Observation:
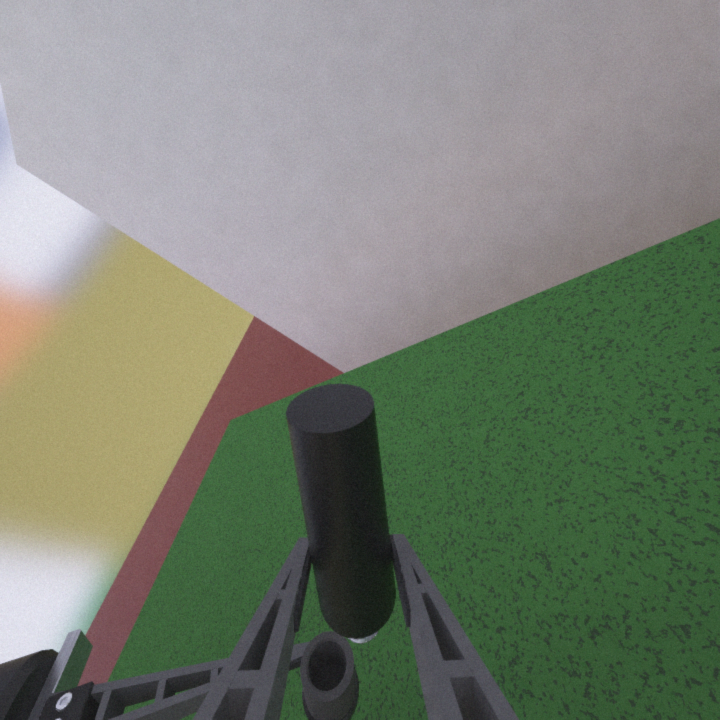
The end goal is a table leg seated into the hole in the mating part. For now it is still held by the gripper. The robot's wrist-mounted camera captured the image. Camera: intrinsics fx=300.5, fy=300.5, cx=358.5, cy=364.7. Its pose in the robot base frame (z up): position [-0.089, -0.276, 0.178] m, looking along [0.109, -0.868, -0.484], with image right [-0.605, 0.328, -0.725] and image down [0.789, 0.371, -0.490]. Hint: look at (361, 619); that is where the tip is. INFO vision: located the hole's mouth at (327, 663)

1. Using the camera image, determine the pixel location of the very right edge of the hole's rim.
(346, 659)
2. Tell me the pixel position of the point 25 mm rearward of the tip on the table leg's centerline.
(356, 582)
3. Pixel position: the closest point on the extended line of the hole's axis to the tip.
(321, 621)
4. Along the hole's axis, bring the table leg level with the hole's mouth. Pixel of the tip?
(363, 662)
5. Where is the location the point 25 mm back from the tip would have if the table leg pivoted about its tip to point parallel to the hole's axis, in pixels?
(359, 579)
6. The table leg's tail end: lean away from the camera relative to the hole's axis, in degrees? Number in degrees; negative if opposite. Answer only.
-1
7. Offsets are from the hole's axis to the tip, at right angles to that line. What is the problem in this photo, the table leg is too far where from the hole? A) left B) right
B
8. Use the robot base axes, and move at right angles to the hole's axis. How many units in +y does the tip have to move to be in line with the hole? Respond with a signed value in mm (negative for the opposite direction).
-5
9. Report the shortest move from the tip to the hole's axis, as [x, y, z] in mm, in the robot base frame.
[10.1, -5.0, 11.3]
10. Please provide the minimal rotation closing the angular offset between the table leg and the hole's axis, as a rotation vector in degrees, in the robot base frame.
[1, -3, 1]
